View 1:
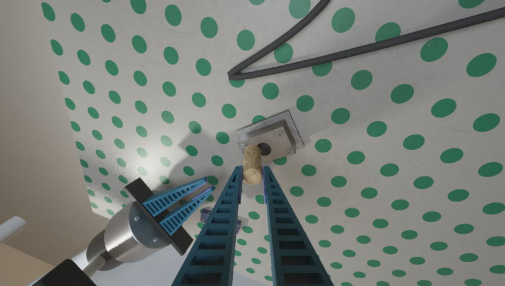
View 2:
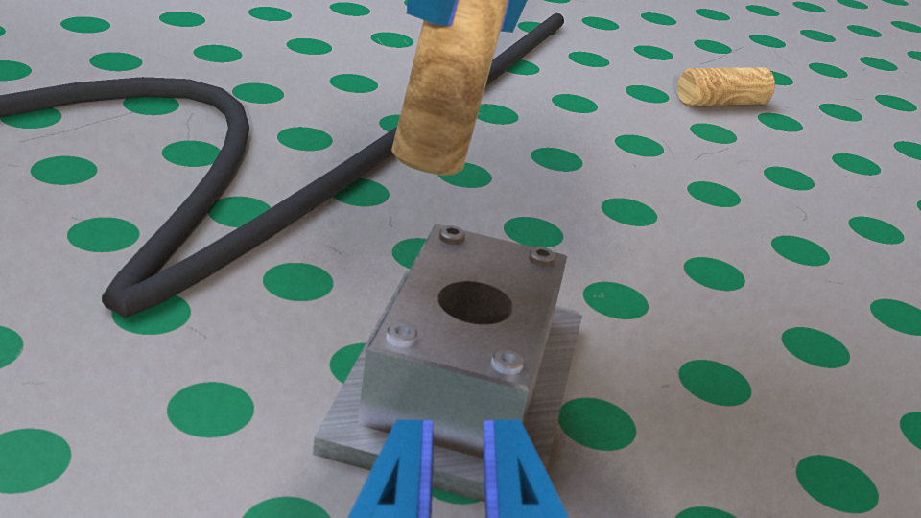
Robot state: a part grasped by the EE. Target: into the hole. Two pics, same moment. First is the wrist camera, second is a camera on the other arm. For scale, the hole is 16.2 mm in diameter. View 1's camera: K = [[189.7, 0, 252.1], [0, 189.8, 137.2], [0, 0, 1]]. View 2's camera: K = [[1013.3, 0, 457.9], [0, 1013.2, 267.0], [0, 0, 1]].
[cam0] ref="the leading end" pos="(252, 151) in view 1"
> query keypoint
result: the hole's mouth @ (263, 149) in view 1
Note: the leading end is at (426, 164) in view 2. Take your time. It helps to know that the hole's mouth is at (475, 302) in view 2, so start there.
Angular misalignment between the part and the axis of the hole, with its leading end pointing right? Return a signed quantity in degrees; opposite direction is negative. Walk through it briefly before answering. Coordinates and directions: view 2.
Leading end at (426, 164)
30 mm back along its center line: (464, 16)
If it were straight, that would be at (446, 19)
The difference has a component of 16.4 px right
At about 5.33 px/mm, that's 16.4 / 5.33 = 3.1 mm
Its rear end leans asin(3.1 / 30) = 6° that way, so its leading end points left
=> -6
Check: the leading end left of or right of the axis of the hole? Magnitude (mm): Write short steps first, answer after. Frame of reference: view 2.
Leading end at (426, 164), hole at (475, 302)
Gap along the axis ≈ 28.2 mm
Pushed straight in, it lands at (410, 281)
Its miss has a component of 68.0 px left
Scale that way ≈ 4.68 px/mm
Offset = 68.0 / 4.68 = 14.5 mm
=> 14.5 mm left
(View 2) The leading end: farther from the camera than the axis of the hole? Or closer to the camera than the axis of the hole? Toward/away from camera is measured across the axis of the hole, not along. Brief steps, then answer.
View 2: leading end at (426, 164), hole at (475, 302)
View 1: leading end at (252, 151), hole at (263, 149)
Let g be the gap along the axis, d the offset away from view 2's camera, and s the offset to the right in view 2
s ≈ -14.5 mm
In view 2 it looks 25.5 mm out along the axis: 0.84 g + 0.55 d + 0.02 s = 25.5
In view 1 it looks 5.0 mm out along the axis: 0.54 g - 0.65 d + 0.53 s = 5.0
Solving: g = 28.2 mm, d = 3.9 mm
=> Farther
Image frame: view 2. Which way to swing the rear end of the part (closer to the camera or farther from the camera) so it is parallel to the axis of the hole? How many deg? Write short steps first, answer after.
If it were straight, the part would be seen about 64° from end-on
It's seen about 76° from end-on
Its rear end leans 76 - 64 = 12° farther from the camera, so its leading end points closer to the camera
=> 12° closer
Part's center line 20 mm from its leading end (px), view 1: (252, 163)
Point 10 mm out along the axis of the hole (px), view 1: (261, 154)
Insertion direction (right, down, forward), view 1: [0.22, -0.46, 0.86]
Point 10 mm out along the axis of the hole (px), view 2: (482, 262)
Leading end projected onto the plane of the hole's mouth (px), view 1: (258, 137)
